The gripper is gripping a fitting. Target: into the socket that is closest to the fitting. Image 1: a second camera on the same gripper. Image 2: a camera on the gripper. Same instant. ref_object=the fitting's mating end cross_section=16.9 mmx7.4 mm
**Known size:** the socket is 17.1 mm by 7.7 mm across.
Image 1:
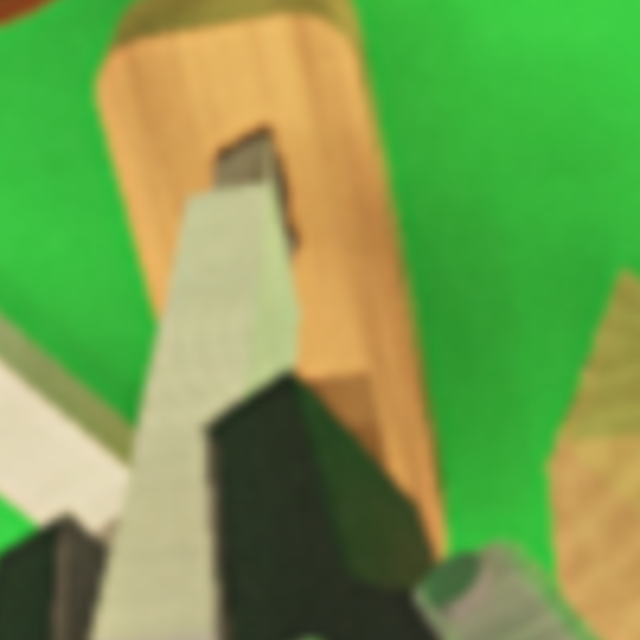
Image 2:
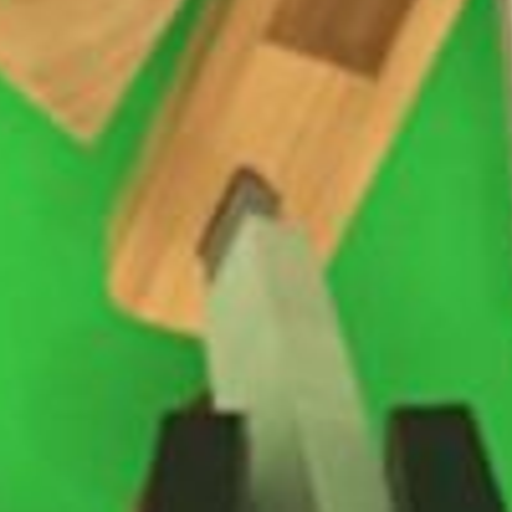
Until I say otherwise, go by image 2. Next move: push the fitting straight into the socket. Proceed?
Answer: Yes. It's lined up and straight, so slide it straight in.
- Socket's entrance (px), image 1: (253, 193)
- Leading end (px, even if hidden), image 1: (253, 195)
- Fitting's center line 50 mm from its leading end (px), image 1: (218, 437)
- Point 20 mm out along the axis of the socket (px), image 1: (241, 276)
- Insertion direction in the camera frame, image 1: [0.13, -0.37, 0.92]
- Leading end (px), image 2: (242, 220)
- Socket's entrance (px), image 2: (242, 219)
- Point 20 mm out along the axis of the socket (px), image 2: (258, 289)
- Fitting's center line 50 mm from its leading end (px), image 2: (289, 423)
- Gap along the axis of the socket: 1 mm
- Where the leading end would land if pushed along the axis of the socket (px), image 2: (242, 218)
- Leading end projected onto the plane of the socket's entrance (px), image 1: (253, 193)
